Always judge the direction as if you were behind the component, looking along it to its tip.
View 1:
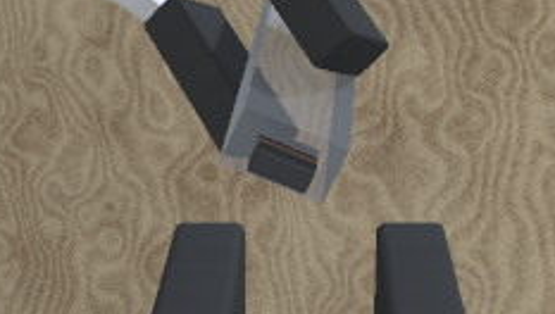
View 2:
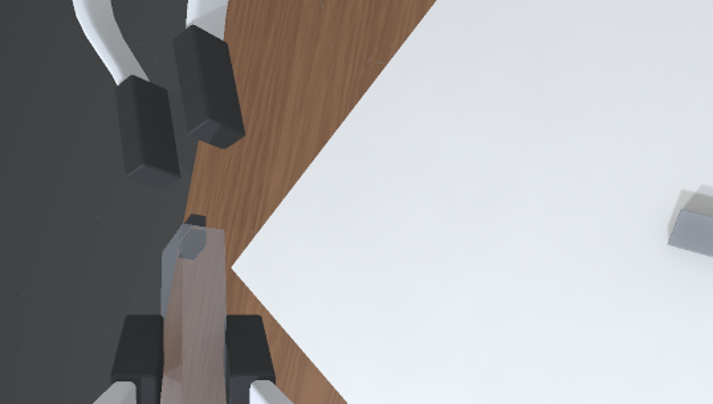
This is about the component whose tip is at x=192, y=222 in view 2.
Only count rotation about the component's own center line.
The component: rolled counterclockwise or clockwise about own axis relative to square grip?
clockwise
